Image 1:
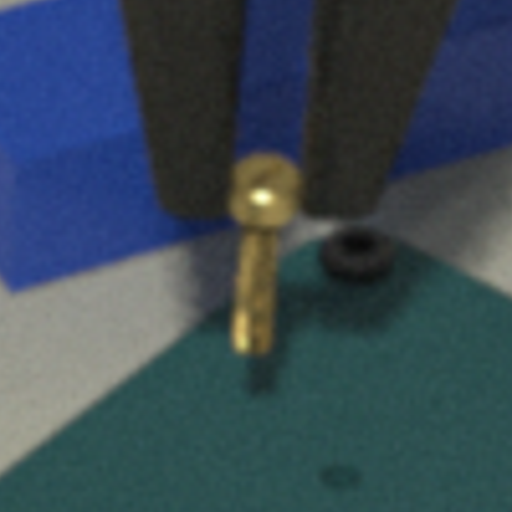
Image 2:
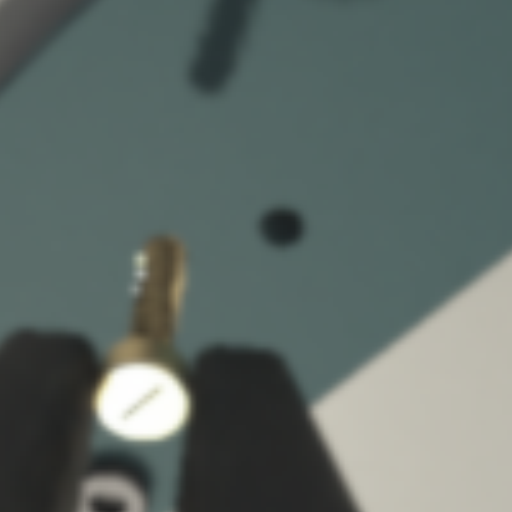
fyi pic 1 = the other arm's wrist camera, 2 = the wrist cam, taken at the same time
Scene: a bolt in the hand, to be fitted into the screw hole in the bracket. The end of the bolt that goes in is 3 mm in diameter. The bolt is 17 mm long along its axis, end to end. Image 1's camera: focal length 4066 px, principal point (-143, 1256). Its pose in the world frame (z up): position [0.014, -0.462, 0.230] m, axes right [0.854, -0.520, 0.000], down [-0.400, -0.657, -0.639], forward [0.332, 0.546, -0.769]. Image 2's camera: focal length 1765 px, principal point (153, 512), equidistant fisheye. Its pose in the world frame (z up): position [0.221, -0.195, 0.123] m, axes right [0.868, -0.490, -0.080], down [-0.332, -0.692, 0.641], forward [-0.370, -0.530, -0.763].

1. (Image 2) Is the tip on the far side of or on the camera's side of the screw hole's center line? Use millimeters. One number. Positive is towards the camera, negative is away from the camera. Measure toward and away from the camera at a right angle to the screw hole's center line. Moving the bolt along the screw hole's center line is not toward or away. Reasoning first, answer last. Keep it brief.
Image 2: tip at (165, 251), screw hole at (281, 227)
Image 1: tip at (251, 343), screw hole at (340, 477)
Let g be the gap along the axis, d the offset away from image 2's camera, and s the offset to the right in image 2
s ≈ -8.1 mm
In image 2 it looks 1.9 mm out along the axis: 0.51 g + 0.86 d + 0.05 s = 1.9
In image 1 it looks 10.0 mm out along the axis: 0.78 g - 0.63 d + 0.08 s = 10.0
Solving: g = 10.7 mm, d = -3.7 mm
=> 3.7
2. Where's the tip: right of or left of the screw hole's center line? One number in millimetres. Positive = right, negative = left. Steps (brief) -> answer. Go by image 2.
Tip at (165, 251), screw hole at (281, 227)
Gap along the axis ≈ 10.8 mm
Pushed straight in, it lands at (176, 174)
Its miss has a component of 110.1 px left
Scale that way ≈ 13.63 px/mm
Offset = 110.1 / 13.63 = 8.1 mm
=> -8.1
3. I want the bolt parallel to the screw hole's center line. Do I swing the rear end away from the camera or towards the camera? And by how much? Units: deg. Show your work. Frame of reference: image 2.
If it were straight, the bolt would be seen about 32° from end-on
It's seen about 33° from end-on
Its rear end leans 33 - 32 = 1° away from the camera, so its tip points towards the camera
=> towards, 1°
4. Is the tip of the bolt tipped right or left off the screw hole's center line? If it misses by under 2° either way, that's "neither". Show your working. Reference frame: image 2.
Tip at (165, 251)
10 mm back along its center line: (151, 337)
If it were straight, that would be at (153, 333)
The difference has a component of 1.6 px left
At about 15.82 px/mm, that's 1.6 / 15.82 = 0.1 mm
Its rear end leans asin(0.1 / 10) = 1° that way, so its tip points right
=> neither
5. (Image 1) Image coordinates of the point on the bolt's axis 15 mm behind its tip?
(264, 194)
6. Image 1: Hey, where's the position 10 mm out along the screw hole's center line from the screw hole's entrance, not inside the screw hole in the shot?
(351, 381)
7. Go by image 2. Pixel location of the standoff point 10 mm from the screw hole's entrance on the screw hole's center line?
(279, 300)
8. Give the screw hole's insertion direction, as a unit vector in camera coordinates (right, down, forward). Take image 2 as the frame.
[0.08, -0.64, 0.76]
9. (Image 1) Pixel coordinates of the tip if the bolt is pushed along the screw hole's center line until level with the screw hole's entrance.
(242, 447)
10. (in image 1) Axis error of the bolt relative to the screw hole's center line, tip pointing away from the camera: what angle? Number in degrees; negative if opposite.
2
